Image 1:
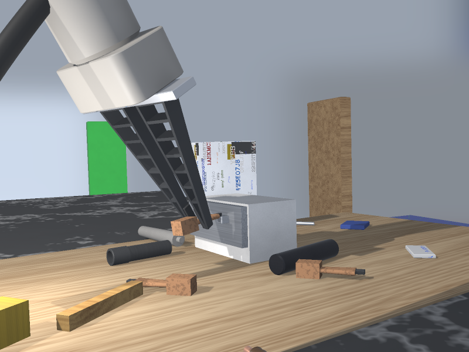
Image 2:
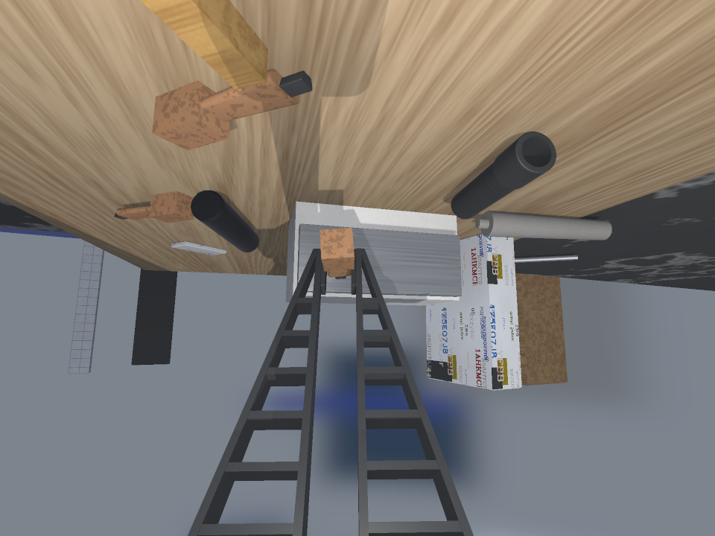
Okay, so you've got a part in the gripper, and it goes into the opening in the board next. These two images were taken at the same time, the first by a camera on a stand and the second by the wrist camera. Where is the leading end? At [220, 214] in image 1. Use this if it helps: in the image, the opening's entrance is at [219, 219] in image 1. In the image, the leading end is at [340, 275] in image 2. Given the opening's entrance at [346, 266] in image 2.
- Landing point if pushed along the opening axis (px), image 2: [340, 276]

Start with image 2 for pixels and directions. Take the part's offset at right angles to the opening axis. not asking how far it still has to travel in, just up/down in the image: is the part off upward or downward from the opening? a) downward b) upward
a

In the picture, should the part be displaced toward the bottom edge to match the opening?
No
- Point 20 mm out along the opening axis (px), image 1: [197, 222]

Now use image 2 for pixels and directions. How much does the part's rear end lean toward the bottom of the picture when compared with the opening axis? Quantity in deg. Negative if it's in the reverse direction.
-6

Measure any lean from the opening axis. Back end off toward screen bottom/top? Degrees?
Toward screen top, 6°
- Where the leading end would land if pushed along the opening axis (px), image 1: [220, 214]
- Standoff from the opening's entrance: 1 mm

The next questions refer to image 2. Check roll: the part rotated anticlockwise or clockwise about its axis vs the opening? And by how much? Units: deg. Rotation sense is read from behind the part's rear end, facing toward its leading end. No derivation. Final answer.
4 degrees anticlockwise
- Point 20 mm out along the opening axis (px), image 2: [357, 259]
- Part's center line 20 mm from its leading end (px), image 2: [339, 264]

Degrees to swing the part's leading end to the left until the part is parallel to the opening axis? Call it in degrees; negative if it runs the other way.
14

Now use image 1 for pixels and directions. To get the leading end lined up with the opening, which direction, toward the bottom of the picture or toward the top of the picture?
Down

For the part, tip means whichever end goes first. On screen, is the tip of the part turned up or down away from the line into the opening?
up
